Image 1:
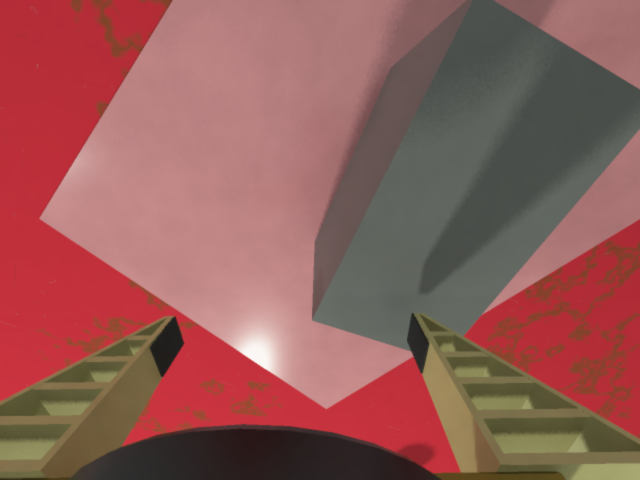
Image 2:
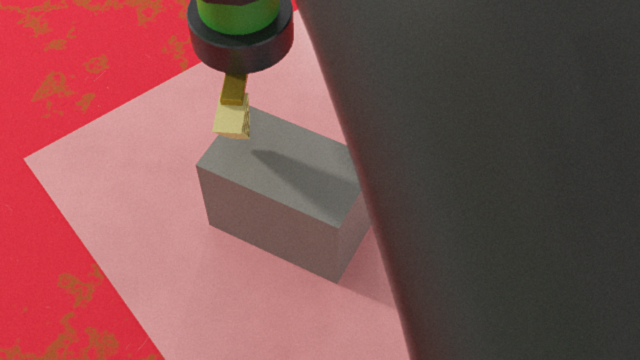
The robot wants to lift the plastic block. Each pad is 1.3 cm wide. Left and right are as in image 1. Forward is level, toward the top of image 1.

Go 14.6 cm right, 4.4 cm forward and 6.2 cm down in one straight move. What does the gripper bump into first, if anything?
The plastic block
